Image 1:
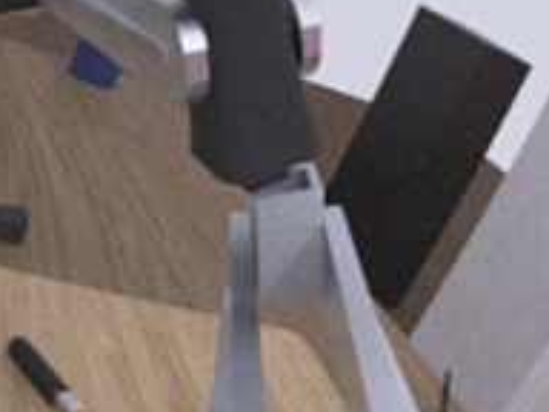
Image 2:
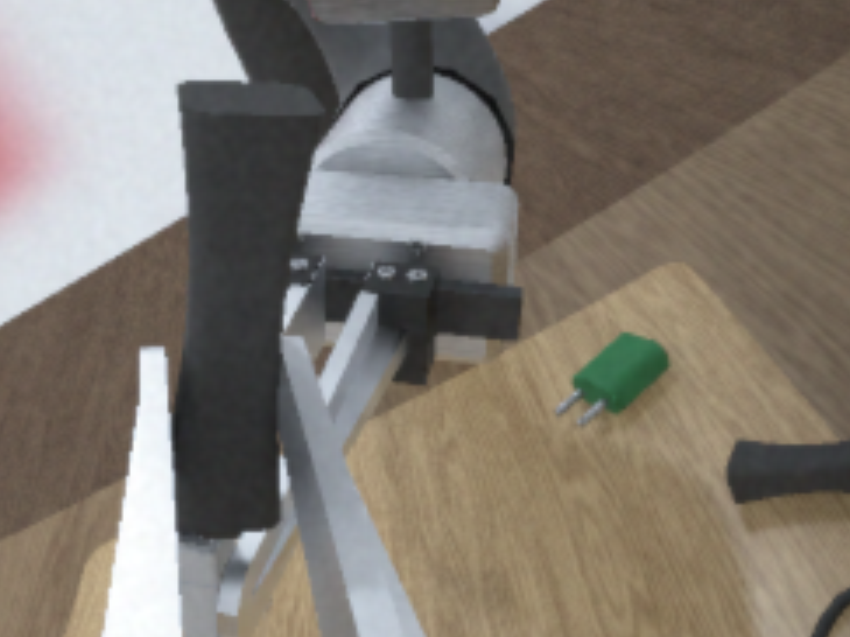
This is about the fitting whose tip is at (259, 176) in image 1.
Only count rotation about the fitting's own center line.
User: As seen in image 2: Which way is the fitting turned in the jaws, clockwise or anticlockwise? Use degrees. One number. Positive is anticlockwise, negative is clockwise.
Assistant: 0
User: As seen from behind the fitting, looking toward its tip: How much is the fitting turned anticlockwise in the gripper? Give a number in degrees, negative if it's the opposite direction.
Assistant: 0
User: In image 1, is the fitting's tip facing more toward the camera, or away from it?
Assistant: away
